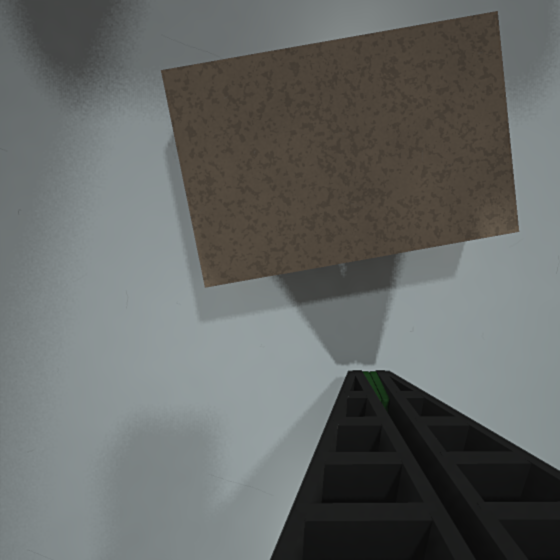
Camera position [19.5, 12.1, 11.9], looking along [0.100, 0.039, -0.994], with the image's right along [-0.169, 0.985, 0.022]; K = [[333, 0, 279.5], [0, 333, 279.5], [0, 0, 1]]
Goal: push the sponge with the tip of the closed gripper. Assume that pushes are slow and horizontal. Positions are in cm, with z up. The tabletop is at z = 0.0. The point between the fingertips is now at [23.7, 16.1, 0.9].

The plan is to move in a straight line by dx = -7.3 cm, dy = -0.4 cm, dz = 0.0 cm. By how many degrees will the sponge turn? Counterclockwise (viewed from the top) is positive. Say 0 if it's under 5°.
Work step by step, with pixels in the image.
The push goes from [366, 385] to [397, 169].
In the image, it goes mostly up.
The center of mass is at [337, 164].
The push's line passes right of the center of mass.
Pushing up, right of the center of mass, turns it counterclockwise.
Answer: 17
